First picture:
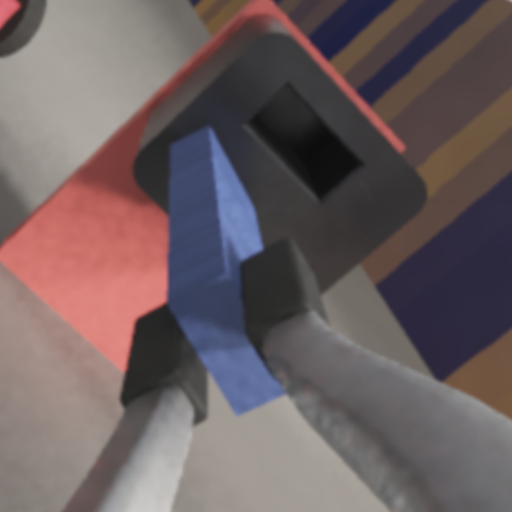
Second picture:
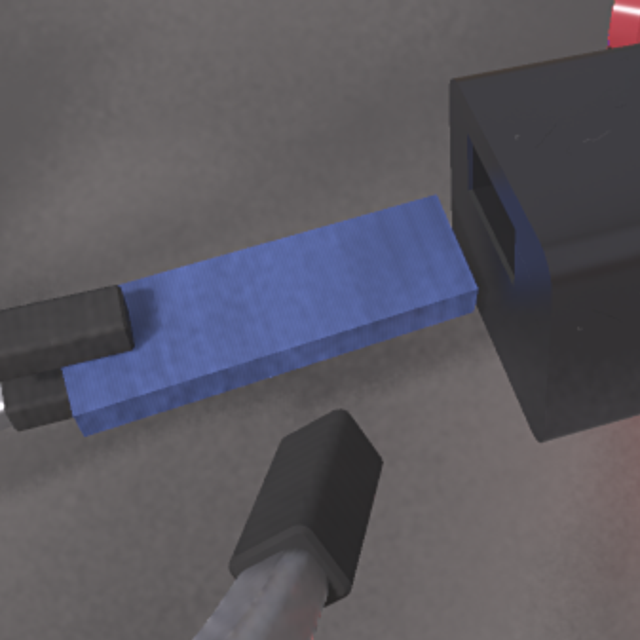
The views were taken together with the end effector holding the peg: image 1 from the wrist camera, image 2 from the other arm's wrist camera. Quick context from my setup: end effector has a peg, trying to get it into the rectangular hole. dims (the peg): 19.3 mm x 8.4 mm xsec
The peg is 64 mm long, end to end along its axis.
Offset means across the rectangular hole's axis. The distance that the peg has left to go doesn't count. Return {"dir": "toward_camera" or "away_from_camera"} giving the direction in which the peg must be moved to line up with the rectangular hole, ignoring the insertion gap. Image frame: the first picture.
{"dir": "toward_camera"}
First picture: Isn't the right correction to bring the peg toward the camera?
Yes
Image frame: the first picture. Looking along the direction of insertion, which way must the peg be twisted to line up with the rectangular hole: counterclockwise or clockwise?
counterclockwise
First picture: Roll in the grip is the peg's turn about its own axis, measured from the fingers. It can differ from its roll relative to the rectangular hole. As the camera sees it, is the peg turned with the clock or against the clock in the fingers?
with
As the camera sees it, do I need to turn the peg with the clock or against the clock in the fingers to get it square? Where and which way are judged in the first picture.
against
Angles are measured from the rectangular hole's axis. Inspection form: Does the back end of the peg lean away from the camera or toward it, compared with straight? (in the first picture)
The back end leans 4° away from the camera.
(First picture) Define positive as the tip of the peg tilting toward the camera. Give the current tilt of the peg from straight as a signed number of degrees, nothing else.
4
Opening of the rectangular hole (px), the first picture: x=304, y=145
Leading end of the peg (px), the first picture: x=212, y=176
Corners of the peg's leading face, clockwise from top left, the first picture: x=170, y=144, x=208, y=125, x=253, y=207, x=216, y=225
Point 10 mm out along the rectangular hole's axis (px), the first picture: x=309, y=157
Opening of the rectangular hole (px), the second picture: x=490, y=208
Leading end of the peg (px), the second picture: x=455, y=252
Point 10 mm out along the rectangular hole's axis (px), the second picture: x=428, y=222
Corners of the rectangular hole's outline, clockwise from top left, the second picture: x=468, y=138, x=514, y=229, x=512, y=281, x=469, y=190
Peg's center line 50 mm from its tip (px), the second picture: x=158, y=342
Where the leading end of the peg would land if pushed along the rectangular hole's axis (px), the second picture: x=473, y=248
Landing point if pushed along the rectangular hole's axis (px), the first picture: x=212, y=171
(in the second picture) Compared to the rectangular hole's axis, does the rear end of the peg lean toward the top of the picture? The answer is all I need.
No
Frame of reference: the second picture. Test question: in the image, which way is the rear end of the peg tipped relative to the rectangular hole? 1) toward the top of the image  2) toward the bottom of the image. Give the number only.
2
